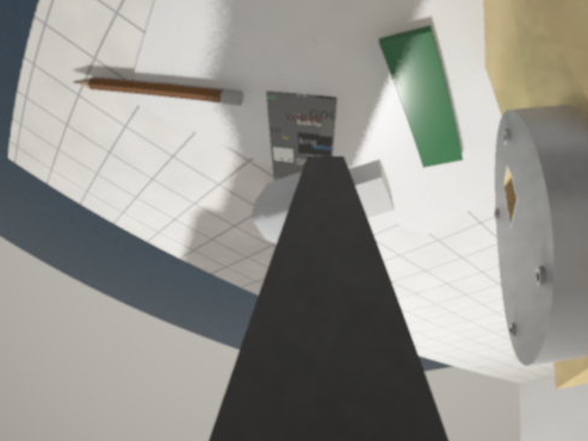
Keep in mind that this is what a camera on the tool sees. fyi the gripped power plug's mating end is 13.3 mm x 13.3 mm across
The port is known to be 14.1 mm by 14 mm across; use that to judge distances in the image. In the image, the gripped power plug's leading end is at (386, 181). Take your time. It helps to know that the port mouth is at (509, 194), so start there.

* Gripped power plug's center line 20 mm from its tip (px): (327, 199)
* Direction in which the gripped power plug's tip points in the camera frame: [0.92, -0.30, -0.24]
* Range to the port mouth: 12.8 cm
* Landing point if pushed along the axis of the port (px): (508, 169)
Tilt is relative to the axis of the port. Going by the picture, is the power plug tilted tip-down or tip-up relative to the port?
tip-up
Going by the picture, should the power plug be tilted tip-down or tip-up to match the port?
tip-down
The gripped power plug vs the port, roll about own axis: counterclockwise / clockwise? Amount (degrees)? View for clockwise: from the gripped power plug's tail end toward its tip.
14° counterclockwise
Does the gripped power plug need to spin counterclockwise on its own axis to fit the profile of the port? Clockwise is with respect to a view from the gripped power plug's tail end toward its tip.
No
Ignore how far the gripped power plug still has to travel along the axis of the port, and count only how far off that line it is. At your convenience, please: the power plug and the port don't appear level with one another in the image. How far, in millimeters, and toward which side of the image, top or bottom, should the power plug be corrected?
Toward the bottom, 7.6 mm
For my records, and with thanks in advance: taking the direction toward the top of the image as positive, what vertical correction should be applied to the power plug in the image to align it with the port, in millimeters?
-7.6 mm
